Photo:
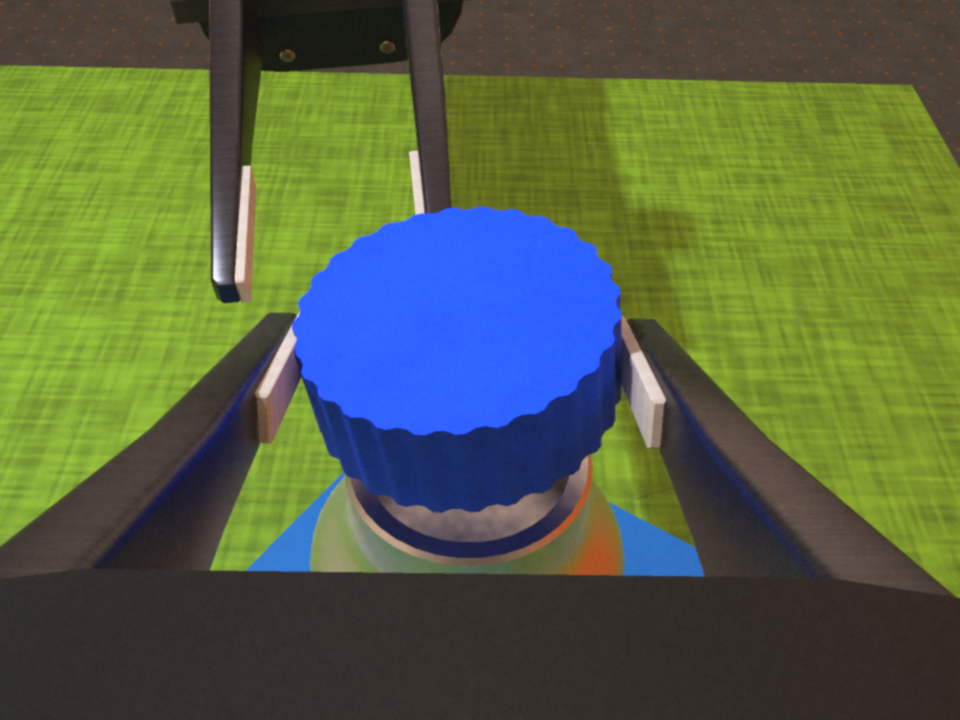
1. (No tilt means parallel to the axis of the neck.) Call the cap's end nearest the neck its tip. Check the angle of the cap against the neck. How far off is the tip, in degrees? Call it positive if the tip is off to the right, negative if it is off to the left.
+7°
